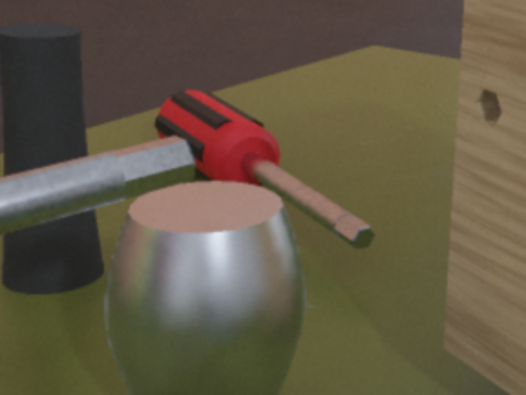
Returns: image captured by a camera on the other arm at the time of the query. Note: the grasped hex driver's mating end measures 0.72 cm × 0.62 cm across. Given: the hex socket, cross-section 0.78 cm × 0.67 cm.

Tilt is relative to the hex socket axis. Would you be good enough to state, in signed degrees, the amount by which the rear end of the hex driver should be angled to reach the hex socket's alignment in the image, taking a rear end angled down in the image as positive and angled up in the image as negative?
-6°

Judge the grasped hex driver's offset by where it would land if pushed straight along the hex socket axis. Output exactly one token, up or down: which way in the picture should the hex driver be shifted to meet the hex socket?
up
